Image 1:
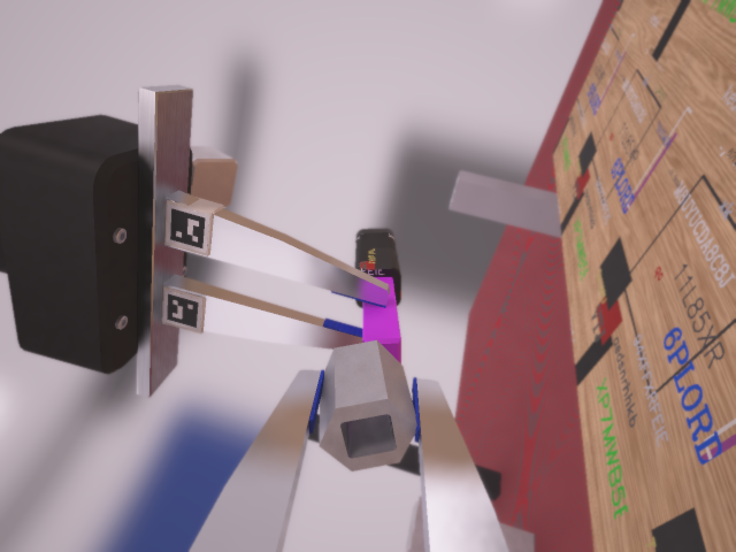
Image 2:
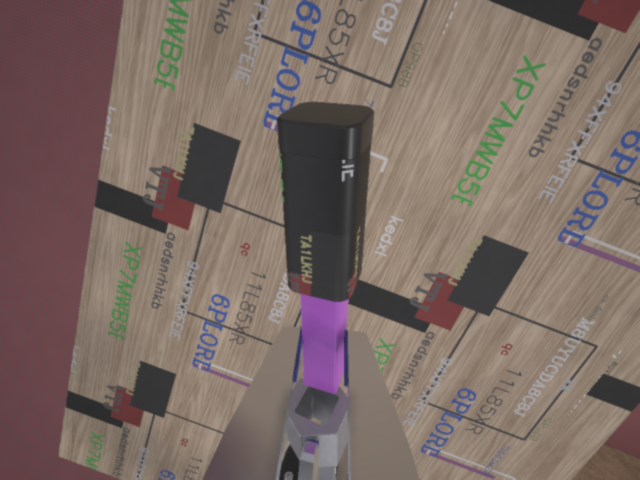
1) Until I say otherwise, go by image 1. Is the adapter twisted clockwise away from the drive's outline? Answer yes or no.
No

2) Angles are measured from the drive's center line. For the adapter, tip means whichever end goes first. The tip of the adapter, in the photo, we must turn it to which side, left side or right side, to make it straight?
right

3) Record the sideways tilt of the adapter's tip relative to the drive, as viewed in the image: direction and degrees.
Left, 4°

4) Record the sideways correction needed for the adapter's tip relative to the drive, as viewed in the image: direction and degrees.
Right, 4°

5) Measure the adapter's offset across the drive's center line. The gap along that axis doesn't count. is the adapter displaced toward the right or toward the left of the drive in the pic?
toward the left
